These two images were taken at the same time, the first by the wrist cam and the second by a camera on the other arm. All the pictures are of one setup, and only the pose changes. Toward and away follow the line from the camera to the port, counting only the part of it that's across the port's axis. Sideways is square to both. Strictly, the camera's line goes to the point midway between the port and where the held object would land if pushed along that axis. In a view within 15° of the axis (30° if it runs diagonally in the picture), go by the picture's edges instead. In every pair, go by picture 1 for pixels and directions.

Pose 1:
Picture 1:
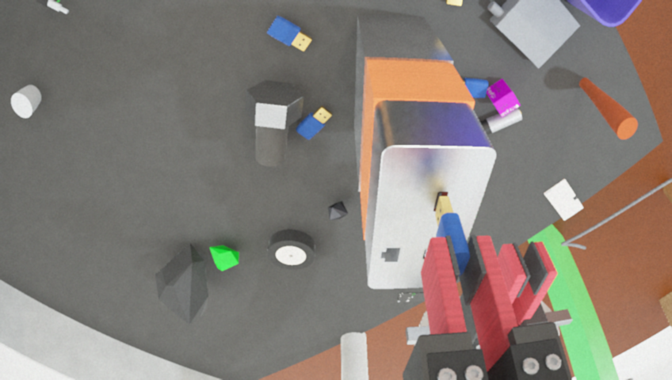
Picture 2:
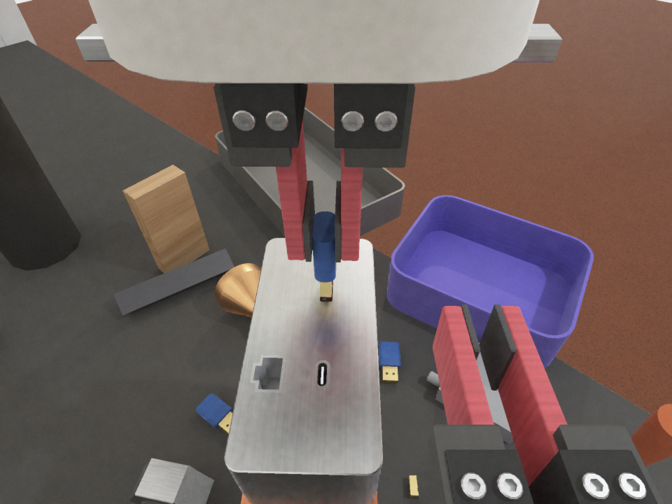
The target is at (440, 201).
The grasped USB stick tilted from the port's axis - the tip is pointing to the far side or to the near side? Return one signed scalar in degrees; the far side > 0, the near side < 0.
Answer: 0.0
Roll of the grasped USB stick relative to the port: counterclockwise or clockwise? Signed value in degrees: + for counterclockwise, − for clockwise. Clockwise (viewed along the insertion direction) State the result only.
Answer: 0.0
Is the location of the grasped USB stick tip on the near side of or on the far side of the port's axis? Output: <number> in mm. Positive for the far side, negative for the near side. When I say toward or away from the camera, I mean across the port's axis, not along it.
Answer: 0.0
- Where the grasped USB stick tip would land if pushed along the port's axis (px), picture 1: (440, 201)
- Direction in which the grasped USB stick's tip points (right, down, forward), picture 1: [0.00, -0.68, 0.74]

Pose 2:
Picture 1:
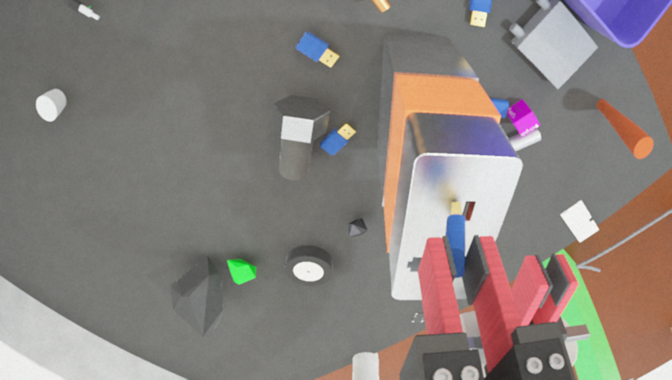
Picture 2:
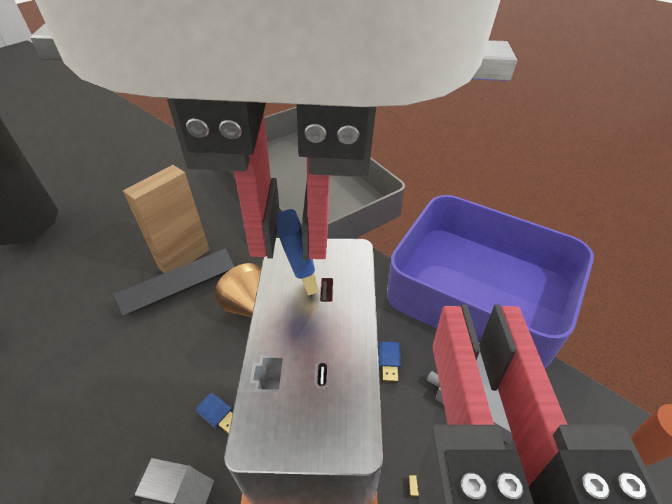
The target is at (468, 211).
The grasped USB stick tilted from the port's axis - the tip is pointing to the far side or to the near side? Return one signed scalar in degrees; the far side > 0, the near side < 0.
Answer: 8.6
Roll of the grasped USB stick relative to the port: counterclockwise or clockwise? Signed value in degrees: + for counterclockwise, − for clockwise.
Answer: 12.7
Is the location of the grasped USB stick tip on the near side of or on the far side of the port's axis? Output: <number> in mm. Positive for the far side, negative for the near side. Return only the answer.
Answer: -3.6
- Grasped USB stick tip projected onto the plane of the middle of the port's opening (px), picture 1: (455, 209)
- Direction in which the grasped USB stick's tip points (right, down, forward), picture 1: [0.27, -0.56, 0.79]

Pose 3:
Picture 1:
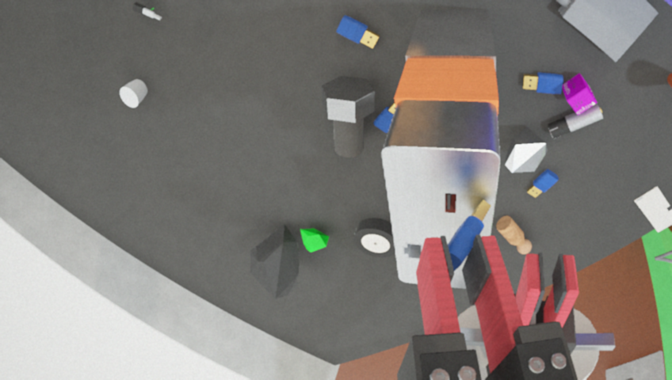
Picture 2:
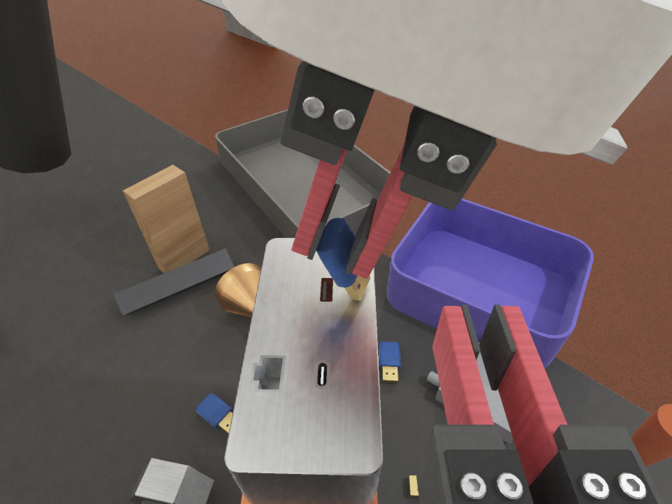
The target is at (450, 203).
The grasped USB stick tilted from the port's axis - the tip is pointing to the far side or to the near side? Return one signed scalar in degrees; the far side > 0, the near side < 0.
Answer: -0.5
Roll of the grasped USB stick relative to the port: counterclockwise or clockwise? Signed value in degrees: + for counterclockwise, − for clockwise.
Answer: -23.4
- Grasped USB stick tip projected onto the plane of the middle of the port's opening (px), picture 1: (481, 206)
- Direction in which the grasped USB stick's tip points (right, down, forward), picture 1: [0.61, -0.63, 0.49]

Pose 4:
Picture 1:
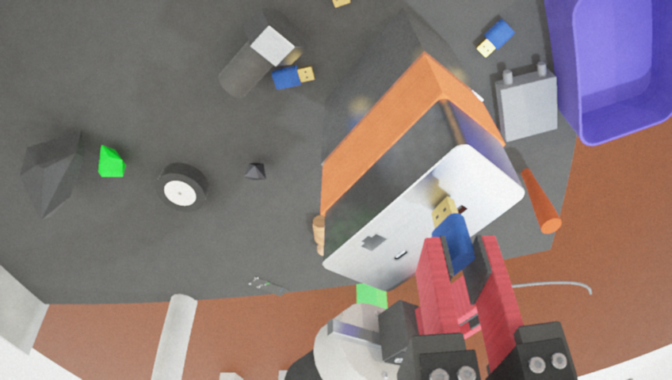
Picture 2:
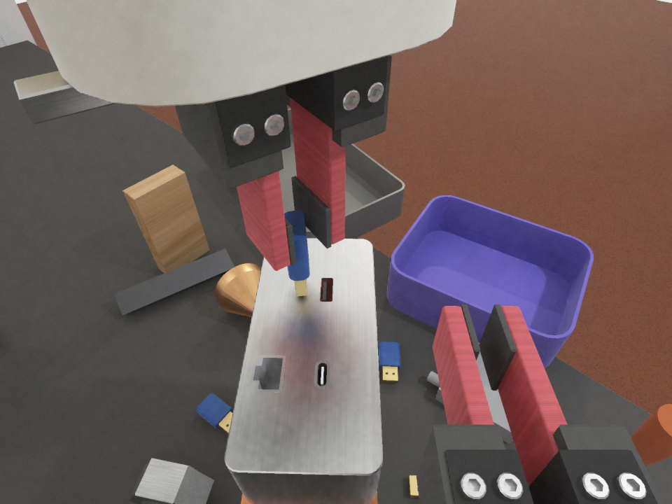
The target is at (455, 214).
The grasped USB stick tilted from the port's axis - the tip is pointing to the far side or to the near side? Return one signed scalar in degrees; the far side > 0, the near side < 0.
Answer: 1.4
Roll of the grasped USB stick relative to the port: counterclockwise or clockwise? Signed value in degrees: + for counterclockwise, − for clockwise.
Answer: 7.1
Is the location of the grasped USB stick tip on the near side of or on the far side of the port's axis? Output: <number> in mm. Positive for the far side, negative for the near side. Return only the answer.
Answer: -9.4
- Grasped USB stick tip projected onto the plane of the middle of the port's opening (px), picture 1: (441, 203)
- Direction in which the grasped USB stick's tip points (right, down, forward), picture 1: [0.01, -0.67, 0.74]

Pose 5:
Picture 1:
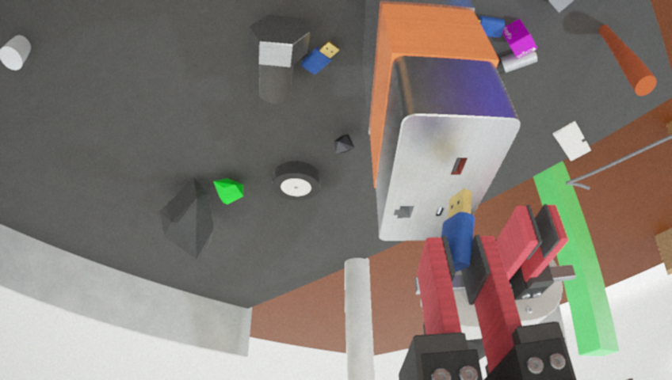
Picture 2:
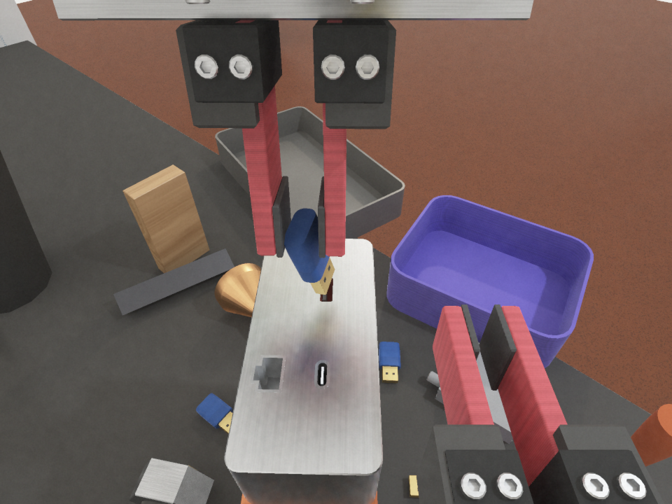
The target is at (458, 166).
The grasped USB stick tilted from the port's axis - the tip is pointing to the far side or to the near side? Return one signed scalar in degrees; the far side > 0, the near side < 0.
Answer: -1.2
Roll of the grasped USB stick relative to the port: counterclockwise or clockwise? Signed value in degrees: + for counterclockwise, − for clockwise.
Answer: -16.7
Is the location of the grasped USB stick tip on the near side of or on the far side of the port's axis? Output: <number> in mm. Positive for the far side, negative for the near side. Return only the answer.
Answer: 4.8
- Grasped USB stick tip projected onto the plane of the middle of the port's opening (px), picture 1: (456, 173)
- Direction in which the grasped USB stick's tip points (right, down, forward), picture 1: [0.23, -0.86, 0.45]
